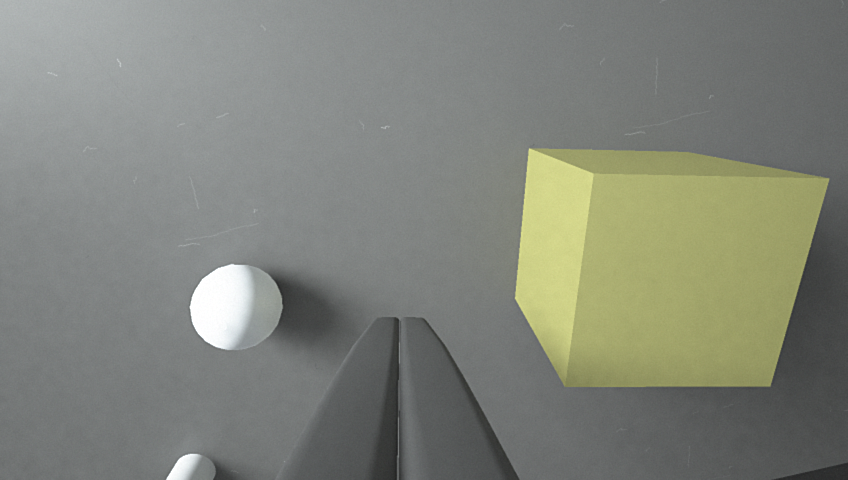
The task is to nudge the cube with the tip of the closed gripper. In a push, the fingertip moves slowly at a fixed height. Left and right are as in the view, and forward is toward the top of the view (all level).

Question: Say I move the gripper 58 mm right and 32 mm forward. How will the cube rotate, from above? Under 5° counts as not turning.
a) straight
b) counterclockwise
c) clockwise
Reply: c

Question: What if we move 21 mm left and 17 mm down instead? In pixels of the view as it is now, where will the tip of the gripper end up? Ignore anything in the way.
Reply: [336, 302]

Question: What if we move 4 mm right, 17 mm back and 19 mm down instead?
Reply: [413, 343]
